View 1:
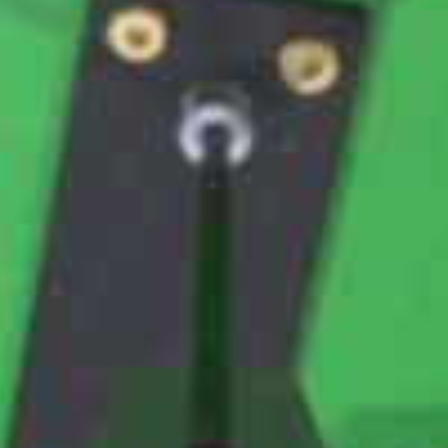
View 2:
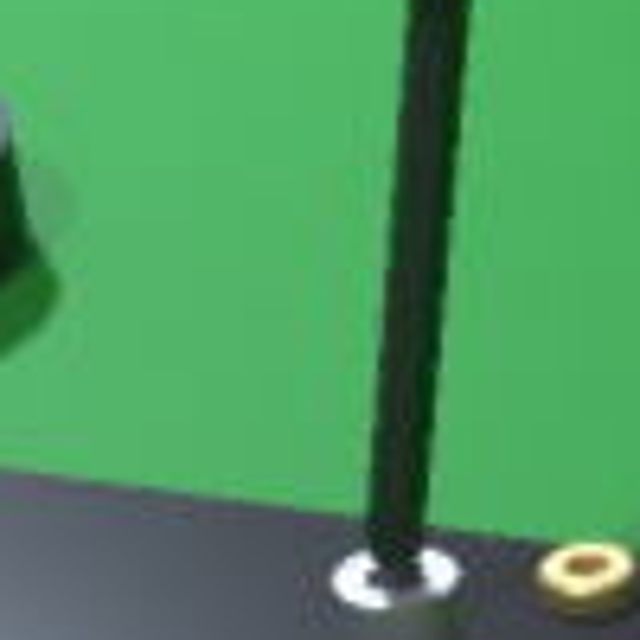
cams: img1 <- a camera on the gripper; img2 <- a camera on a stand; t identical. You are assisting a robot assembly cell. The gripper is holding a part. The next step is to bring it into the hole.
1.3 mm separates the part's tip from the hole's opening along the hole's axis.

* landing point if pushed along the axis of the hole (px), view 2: (395, 576)
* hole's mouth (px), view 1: (215, 137)
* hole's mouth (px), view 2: (395, 576)
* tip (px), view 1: (215, 145)
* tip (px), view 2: (392, 556)
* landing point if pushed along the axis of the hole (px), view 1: (215, 137)
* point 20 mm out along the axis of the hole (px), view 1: (214, 278)
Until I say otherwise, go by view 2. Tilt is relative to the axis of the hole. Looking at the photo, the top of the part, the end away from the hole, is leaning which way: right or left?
right
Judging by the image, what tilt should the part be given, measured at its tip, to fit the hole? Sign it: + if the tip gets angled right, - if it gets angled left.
10°
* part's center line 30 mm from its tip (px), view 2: (435, 54)
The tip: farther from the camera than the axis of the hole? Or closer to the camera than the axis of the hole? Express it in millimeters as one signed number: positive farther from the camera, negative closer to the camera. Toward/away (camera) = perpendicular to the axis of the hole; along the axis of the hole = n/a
0.0
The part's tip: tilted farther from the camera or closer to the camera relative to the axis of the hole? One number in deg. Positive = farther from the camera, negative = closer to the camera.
3
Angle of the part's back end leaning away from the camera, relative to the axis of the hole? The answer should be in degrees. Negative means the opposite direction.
-3
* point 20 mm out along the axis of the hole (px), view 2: (353, 244)
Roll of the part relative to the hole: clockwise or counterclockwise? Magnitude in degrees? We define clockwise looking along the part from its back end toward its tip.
Can't tell exactly from this view: somewhere between 10 degrees clockwise and 22 degrees counterclockwise. A closer look or another angle would help.
